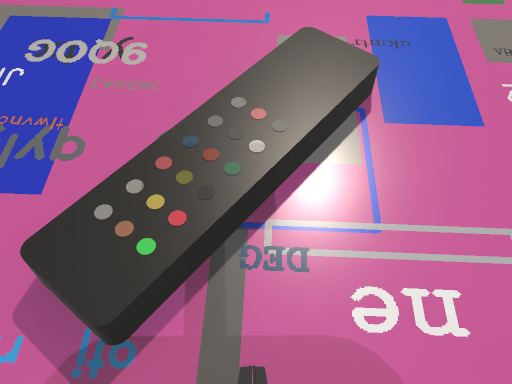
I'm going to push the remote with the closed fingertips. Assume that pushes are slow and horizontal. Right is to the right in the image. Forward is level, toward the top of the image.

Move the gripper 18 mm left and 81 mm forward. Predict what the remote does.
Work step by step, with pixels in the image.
The push goes from [252, 372] to [212, 182].
In the image, it goes mostly up.
The center of mass is at [230, 153]. Projected to the push's height, it's at [230, 158].
The push's line passes left of the center of mass.
Pushing up, left of the center of mass, turns it clockwise.
Answer: It slides, and turns clockwise by about 15° (seen from above).
